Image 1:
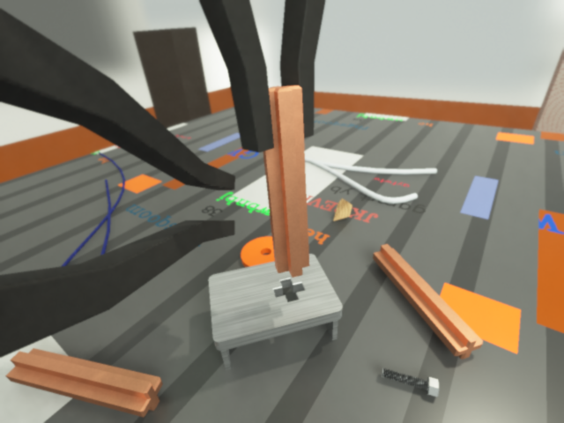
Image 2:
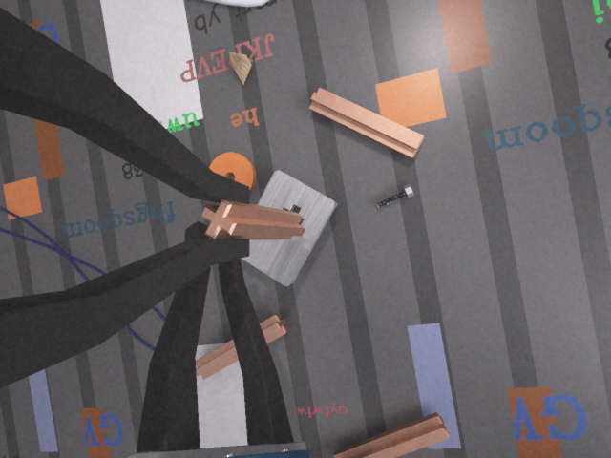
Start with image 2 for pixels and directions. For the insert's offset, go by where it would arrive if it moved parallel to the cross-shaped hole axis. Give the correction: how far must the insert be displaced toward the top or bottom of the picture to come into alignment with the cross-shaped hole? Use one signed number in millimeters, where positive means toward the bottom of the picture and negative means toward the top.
-6 mm

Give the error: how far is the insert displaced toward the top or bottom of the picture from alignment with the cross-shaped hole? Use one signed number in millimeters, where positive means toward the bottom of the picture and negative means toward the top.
+6 mm

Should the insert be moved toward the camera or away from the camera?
away from the camera

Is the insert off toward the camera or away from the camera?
toward the camera

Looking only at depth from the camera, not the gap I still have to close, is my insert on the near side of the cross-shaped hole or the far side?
It's on the near side.

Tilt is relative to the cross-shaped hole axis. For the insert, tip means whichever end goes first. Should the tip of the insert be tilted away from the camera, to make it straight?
Yes

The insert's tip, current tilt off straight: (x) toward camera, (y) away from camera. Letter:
x

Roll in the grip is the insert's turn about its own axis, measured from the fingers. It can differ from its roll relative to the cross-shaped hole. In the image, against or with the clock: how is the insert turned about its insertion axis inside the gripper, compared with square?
with the clock

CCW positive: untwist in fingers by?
+29.2°

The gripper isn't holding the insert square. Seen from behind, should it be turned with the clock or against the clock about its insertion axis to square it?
It should be turned against the clock.

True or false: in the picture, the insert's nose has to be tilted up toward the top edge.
True

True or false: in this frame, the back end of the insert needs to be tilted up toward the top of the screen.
False
